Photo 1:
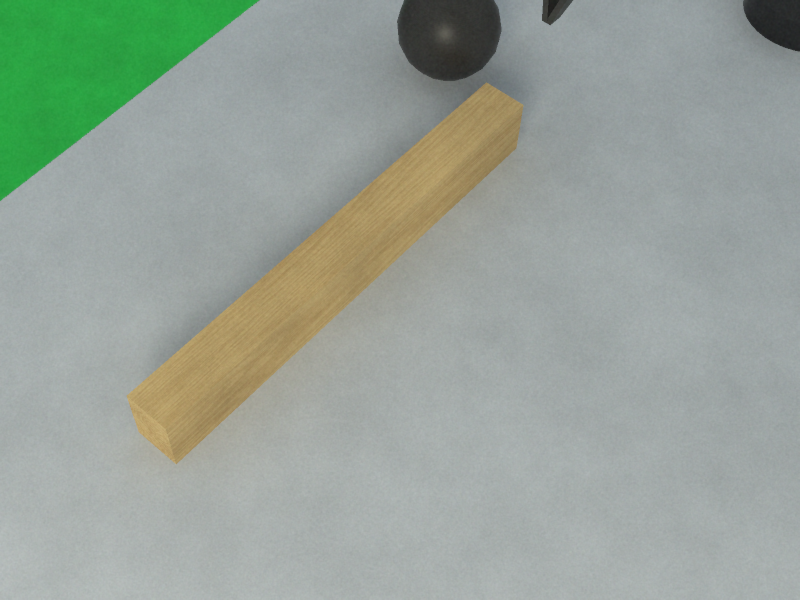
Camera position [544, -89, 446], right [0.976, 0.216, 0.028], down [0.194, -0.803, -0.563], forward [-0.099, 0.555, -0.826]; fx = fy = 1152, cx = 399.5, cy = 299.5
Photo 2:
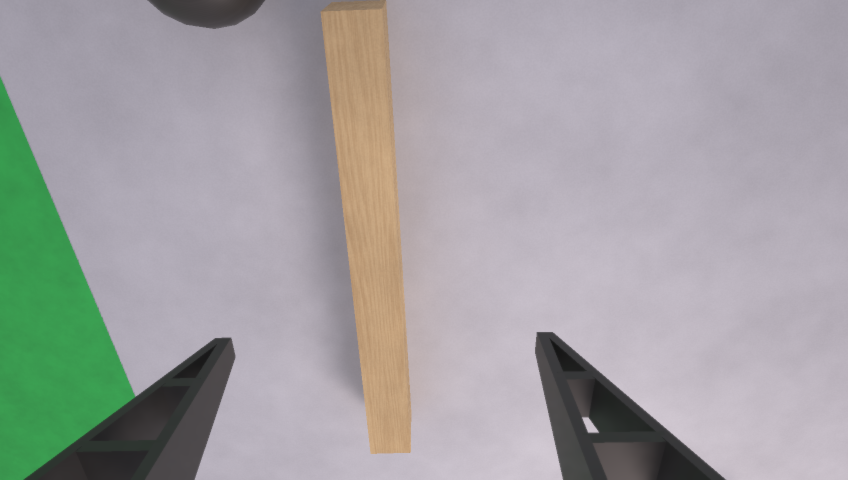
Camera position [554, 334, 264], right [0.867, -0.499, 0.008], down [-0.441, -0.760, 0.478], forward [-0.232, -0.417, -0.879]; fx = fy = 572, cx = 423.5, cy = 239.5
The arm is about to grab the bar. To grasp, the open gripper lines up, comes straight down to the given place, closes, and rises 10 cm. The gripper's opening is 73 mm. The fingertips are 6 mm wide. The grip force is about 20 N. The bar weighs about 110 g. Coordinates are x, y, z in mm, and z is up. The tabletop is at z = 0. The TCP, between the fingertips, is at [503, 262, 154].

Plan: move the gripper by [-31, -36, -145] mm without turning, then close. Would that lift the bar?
Yes

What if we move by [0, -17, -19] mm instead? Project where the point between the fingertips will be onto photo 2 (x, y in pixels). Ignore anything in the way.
[420, 343]

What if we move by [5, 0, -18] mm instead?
[403, 294]

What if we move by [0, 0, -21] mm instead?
[388, 295]

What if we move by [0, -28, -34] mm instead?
[437, 336]

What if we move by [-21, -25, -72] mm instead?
[381, 290]

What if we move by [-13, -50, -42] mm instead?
[434, 380]
